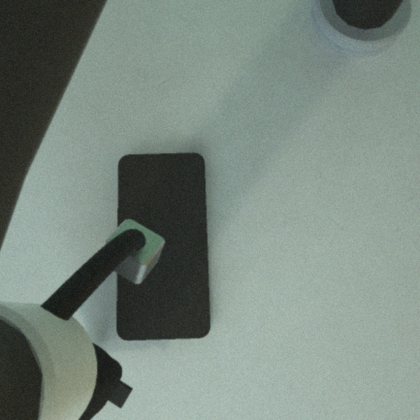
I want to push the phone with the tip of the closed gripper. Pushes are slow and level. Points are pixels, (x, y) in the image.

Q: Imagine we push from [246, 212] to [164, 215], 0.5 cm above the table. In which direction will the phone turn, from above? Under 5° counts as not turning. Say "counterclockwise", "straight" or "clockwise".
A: counterclockwise
